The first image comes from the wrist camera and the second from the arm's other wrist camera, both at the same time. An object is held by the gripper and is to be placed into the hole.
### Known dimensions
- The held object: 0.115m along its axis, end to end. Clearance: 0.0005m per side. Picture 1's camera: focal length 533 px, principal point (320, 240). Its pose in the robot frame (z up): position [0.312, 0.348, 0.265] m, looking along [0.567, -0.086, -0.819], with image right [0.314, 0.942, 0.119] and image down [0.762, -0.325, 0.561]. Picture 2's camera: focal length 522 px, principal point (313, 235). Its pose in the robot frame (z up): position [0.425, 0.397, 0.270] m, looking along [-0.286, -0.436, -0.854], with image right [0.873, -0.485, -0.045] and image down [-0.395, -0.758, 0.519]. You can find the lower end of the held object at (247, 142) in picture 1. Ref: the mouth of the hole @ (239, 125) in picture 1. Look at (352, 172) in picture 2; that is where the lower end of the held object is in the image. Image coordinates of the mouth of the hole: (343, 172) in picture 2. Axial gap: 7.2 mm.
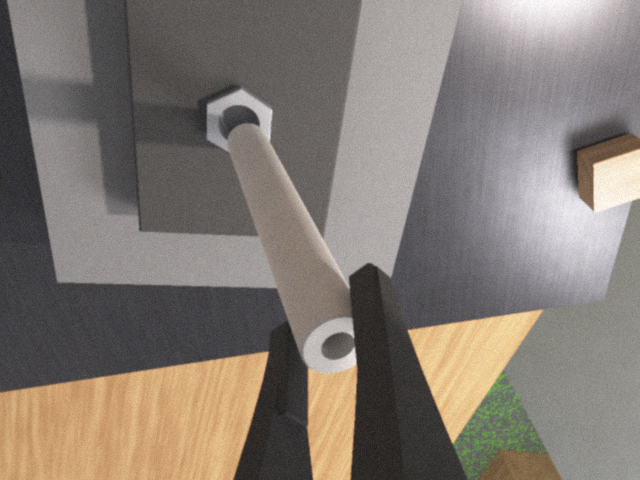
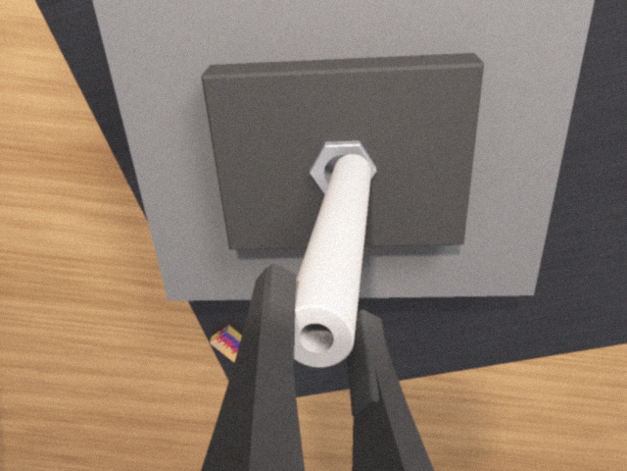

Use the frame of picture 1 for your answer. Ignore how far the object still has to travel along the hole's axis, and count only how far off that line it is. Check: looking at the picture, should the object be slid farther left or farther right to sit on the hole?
Farther left

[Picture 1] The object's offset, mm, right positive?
3.0 mm

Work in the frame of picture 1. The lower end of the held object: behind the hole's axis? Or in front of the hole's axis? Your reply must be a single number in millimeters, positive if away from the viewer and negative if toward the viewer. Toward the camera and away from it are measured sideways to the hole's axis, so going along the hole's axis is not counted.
3.9

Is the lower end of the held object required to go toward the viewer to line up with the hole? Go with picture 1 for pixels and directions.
Yes

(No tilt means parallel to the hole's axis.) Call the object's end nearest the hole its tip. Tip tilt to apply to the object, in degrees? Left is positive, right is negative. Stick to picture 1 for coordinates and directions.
-8.3°

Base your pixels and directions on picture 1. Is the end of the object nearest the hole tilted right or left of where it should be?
left

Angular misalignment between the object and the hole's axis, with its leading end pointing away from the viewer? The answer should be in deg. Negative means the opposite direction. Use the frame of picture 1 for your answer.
4.1

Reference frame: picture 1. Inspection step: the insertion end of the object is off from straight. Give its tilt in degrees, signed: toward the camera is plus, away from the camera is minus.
-4.1°

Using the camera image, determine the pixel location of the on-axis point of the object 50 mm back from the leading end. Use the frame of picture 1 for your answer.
(273, 200)

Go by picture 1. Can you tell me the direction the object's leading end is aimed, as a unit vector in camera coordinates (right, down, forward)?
[-0.27, -0.49, 0.83]

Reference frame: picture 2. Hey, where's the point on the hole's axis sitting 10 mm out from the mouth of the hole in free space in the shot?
(343, 183)

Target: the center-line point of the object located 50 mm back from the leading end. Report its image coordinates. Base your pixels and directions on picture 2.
(342, 218)

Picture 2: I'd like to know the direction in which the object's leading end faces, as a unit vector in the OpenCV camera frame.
[0.13, -0.39, 0.91]

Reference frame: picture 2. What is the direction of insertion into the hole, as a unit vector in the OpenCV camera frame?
[0.04, -0.52, 0.85]

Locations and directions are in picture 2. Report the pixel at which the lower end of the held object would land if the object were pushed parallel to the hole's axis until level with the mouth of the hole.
(352, 165)

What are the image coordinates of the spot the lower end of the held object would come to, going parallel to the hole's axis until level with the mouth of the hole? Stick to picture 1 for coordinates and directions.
(247, 134)

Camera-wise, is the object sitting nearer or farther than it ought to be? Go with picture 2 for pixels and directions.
nearer

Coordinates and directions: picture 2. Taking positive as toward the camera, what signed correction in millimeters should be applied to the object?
-3.2 mm
